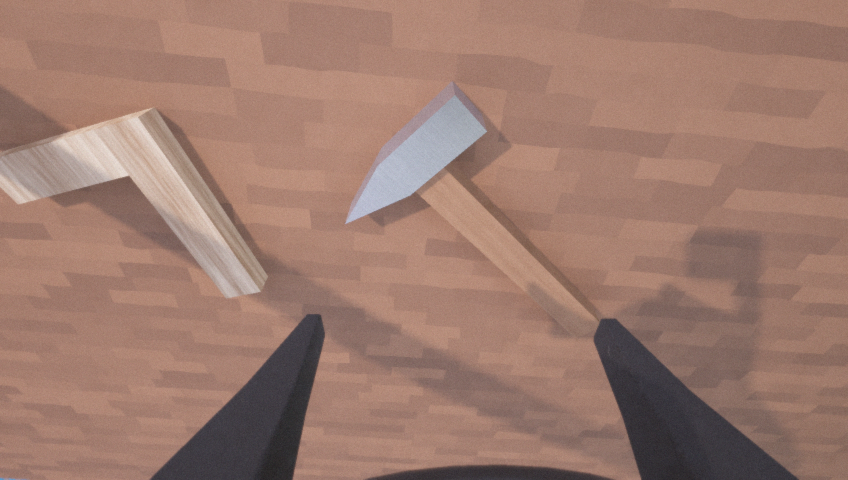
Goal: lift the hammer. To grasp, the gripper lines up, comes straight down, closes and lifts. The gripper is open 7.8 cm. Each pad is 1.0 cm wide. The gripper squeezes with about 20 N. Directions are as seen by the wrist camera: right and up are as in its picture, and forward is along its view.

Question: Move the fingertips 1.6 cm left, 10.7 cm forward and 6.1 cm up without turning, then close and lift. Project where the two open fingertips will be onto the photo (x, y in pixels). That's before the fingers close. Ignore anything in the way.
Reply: [343, 174] and [484, 176]

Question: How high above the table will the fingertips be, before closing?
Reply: 2.1 cm

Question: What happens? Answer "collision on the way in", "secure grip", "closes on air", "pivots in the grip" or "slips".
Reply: secure grip

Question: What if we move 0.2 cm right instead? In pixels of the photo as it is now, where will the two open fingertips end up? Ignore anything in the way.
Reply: [331, 324] and [605, 328]

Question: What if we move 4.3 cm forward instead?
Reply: [351, 300] and [549, 303]
